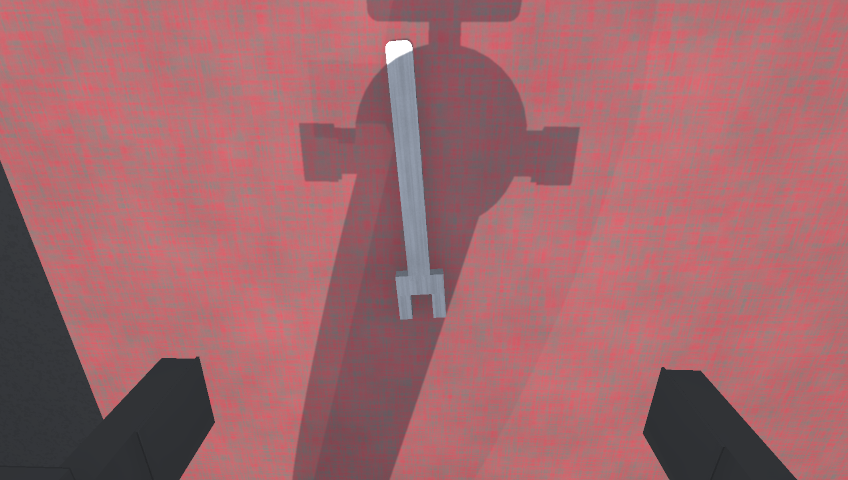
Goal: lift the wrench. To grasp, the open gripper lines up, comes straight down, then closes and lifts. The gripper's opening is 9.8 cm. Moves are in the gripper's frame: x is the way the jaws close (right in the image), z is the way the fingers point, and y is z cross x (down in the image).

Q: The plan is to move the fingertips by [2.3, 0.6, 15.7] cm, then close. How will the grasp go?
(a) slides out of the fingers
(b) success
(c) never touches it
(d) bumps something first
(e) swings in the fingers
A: b
